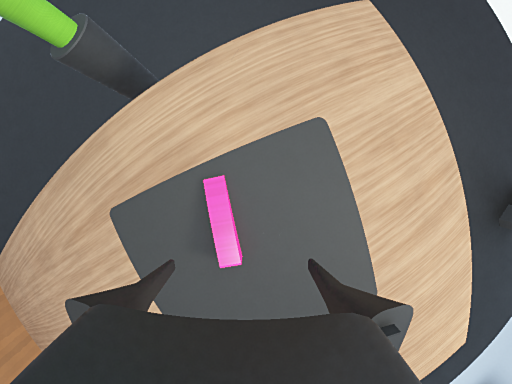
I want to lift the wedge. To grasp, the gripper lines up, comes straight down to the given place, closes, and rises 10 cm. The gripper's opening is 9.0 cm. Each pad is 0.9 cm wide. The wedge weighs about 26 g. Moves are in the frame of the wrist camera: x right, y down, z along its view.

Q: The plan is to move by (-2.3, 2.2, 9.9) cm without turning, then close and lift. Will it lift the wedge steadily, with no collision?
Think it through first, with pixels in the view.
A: Open fingertips: (187, 253) and (266, 254)
Their height above the table: 0.7 cm
Way in: clear.
The fingers overlap it by 1.6 cm from their tips.
Width at the pads: 2.3 cm
Once gripped, the pads press on it about 5° from head-on.
Weight: about 26 g
Center of mass: (224, 231), 2.8 cm horizontally from the middle of where it's gripped
The pads can hold that.
Answer: Yes
